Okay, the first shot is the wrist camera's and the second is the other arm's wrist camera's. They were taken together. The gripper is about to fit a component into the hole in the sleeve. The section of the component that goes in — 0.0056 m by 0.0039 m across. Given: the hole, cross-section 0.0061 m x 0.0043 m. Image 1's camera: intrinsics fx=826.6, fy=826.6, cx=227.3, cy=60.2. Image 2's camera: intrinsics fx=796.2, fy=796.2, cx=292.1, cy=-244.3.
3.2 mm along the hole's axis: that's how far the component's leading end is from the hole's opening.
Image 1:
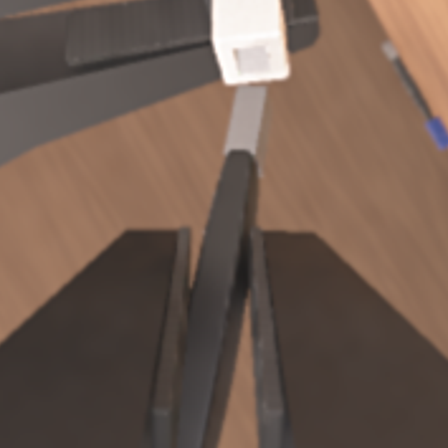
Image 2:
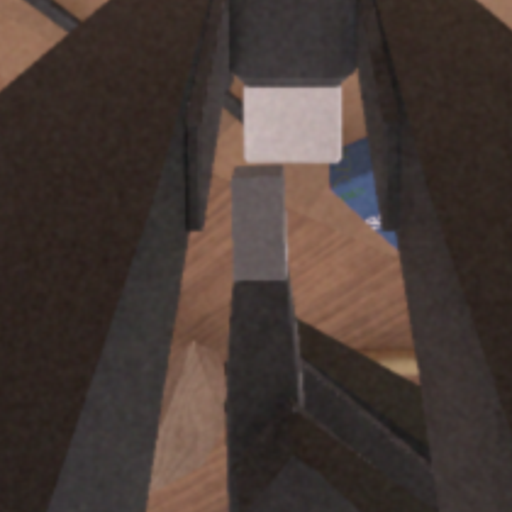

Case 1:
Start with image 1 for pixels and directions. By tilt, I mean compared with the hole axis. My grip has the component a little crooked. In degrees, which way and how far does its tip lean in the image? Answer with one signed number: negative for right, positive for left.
-12°

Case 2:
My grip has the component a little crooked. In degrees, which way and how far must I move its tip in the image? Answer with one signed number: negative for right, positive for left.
12°

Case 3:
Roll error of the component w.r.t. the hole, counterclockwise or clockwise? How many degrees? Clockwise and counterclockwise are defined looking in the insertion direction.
Counterclockwise, 2°

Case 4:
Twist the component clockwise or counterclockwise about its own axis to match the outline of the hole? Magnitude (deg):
Clockwise, 2°

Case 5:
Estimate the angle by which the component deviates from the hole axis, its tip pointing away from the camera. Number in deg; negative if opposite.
1

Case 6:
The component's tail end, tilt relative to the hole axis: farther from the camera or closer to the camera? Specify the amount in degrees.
Closer, 1°

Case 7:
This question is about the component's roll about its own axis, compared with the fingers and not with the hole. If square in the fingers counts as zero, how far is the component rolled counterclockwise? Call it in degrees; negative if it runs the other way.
12

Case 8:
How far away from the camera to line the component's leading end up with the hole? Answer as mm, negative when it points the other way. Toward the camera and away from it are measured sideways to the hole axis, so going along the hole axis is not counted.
-3.8

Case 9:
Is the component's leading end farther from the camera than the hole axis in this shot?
Yes
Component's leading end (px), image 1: (255, 96)
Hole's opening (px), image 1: (252, 60)
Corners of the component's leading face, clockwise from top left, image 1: (237, 84), (266, 85), (273, 109), (245, 108)
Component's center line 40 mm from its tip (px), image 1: (198, 414)
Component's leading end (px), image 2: (257, 171)
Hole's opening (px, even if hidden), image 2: (292, 142)
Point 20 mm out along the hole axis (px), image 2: (292, 315)
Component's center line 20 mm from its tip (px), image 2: (264, 369)
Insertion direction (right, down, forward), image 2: [0.00, -1.00, -0.05]
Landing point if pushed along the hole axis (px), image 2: (257, 143)
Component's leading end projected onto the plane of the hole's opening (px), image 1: (254, 76)

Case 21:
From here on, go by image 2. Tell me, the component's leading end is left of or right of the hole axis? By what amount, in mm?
Left, 3.8 mm
